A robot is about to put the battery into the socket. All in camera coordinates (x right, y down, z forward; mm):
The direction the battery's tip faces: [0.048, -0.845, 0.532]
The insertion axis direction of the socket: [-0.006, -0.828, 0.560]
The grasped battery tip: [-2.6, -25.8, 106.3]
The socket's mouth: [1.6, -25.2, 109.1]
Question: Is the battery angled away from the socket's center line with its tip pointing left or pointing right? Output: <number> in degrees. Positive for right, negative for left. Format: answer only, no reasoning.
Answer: 3
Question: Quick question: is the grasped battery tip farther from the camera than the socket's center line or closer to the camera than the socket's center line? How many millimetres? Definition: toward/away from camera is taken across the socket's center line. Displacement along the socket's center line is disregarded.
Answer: closer, 2.7 mm
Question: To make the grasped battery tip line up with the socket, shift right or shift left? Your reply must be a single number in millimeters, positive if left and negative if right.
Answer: -4.2
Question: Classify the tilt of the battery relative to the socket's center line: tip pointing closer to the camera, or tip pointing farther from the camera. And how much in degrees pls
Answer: closer, 2°
